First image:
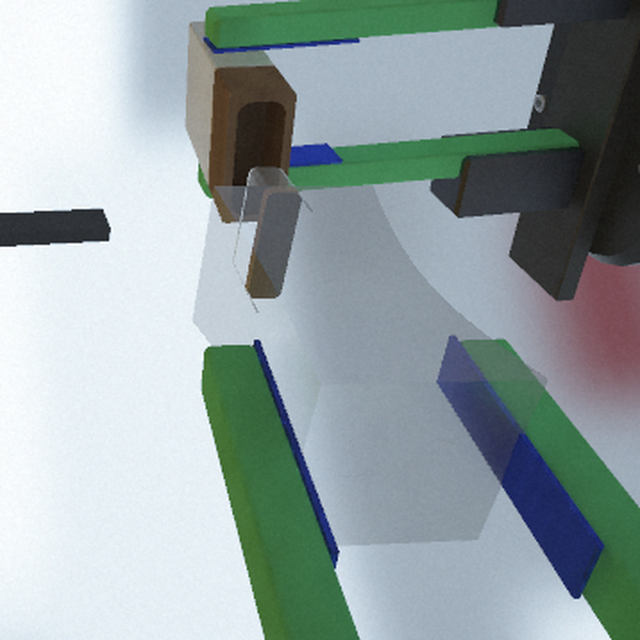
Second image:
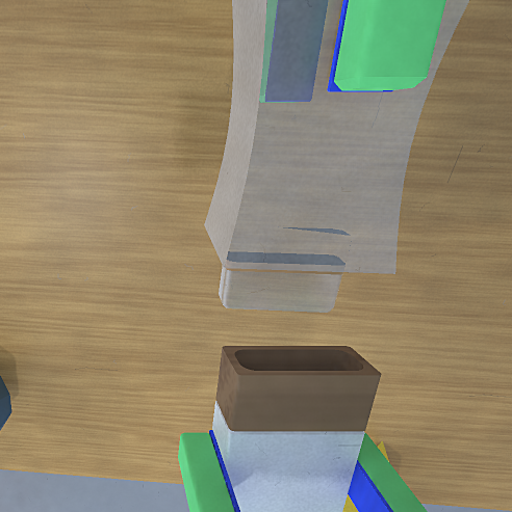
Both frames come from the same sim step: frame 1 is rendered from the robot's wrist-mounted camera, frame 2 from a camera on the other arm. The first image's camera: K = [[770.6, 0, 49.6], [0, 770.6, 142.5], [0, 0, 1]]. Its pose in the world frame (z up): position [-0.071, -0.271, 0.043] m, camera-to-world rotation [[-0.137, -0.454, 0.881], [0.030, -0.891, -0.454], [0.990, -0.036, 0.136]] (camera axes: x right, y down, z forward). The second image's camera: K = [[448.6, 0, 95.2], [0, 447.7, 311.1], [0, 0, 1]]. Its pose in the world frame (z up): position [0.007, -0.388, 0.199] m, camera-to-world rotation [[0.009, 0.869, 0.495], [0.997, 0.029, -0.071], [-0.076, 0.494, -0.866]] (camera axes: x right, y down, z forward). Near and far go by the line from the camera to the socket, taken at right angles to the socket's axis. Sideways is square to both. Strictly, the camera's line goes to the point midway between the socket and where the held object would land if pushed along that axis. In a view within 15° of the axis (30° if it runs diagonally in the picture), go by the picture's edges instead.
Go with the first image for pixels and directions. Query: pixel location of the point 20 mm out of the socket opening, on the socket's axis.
x=283, y=209

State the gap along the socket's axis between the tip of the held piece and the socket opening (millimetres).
13

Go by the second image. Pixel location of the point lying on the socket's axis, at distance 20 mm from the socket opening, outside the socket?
x=313, y=277

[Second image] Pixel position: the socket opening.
x=297, y=359

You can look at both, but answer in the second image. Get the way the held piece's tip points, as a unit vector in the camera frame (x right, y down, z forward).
[0.00, 0.90, 0.44]

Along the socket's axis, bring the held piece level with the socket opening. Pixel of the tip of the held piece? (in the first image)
x=241, y=185

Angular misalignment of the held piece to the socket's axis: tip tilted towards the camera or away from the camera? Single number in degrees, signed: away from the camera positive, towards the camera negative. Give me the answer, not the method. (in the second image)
3

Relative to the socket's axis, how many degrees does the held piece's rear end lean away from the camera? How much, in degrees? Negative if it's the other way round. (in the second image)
-3

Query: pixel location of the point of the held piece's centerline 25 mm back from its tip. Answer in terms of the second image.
x=295, y=193

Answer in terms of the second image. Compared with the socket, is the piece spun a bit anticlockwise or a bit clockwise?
clockwise

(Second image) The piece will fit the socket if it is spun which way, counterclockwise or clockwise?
counterclockwise

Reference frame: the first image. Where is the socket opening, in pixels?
x=257, y=160

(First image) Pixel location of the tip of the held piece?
x=256, y=216

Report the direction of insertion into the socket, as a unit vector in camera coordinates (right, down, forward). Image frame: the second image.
[0.00, 0.92, 0.38]

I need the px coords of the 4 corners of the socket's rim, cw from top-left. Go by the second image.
x=231, y=349, x=345, y=349, x=369, y=370, x=243, y=370

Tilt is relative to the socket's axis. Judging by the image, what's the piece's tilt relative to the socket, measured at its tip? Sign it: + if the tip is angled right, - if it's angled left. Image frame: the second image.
-2°

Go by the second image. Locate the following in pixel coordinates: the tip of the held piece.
x=273, y=304

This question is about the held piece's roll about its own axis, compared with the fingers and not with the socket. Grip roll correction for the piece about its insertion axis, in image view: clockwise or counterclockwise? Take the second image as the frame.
counterclockwise

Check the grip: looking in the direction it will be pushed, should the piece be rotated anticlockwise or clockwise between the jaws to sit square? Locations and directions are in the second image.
It should be rotated anticlockwise between the jaws.

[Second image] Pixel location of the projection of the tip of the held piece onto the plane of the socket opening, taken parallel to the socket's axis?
x=265, y=353
